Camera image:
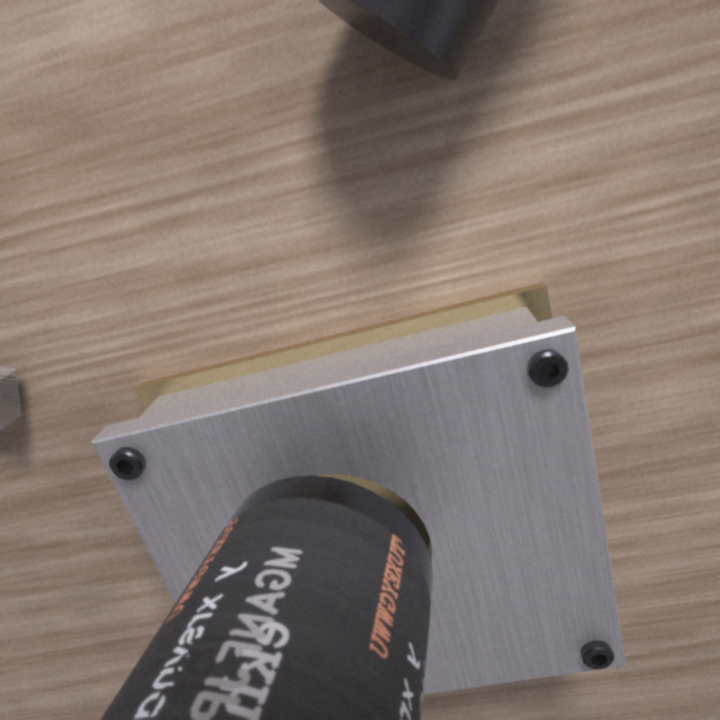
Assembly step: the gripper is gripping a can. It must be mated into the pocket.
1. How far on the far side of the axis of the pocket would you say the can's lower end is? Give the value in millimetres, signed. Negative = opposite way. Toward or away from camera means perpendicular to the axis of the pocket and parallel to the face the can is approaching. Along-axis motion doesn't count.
-8
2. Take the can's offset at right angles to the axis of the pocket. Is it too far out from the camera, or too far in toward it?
Too far in toward the camera, 8 mm.
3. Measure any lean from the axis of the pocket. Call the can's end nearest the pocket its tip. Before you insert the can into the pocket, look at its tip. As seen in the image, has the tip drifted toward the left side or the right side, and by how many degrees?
The right side, 7.5 degrees
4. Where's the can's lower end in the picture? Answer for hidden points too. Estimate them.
x=328, y=558
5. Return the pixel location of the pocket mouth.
x=336, y=554
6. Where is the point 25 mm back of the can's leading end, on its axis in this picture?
x=282, y=692
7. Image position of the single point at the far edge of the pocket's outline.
x=326, y=624
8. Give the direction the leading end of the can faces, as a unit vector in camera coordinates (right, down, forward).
[0.19, -0.36, 0.91]
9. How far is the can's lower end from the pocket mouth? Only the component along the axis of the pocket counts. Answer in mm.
11 mm
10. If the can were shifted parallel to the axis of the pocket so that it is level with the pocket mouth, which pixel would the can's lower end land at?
x=335, y=518
